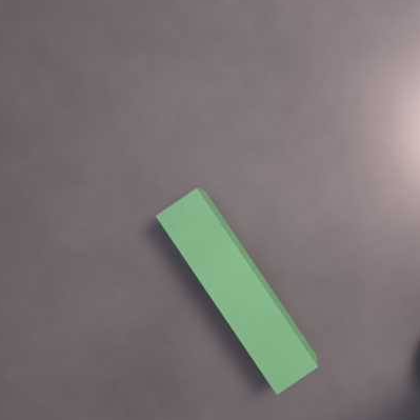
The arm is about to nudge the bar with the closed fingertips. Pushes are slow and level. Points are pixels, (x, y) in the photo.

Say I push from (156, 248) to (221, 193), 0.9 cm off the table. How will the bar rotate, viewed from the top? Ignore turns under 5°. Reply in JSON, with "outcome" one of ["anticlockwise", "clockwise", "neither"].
{"outcome": "clockwise"}
